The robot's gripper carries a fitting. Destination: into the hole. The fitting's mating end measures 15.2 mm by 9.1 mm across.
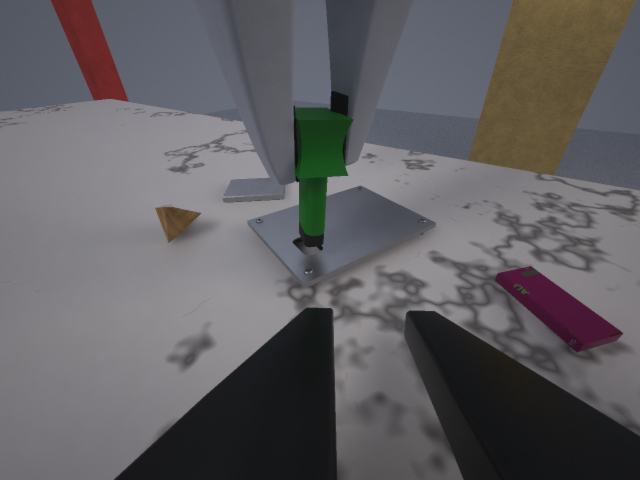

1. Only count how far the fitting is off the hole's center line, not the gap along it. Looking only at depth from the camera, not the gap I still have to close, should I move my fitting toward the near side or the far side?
Toward the far side.

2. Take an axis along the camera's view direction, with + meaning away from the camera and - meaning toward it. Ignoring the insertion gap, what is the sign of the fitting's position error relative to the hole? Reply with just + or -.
-

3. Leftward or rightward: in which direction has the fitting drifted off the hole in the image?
Rightward

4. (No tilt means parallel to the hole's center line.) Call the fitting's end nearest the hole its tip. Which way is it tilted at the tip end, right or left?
left

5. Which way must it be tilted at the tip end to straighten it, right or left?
right

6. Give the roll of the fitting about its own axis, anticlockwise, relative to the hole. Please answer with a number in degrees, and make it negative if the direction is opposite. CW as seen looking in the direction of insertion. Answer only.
-17

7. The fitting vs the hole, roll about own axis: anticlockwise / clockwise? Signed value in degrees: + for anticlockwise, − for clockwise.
-17

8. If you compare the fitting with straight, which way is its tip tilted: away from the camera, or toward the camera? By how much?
Toward the camera, 2 degrees

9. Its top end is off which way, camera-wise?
Away from the camera.

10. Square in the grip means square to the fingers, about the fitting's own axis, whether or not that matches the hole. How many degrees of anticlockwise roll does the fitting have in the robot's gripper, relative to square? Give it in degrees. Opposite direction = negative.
-17

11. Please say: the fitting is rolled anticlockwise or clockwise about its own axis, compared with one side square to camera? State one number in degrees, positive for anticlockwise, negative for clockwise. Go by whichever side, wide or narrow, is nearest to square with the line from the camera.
16
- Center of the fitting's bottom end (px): (310, 238)
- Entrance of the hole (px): (307, 245)
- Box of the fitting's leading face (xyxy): [298, 230, 324, 247]
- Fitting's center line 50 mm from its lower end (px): (313, 125)
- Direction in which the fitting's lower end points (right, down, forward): [-0.04, 0.85, 0.53]
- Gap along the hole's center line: 7.9 mm
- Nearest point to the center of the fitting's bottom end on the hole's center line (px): (306, 231)
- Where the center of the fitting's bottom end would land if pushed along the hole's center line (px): (311, 251)
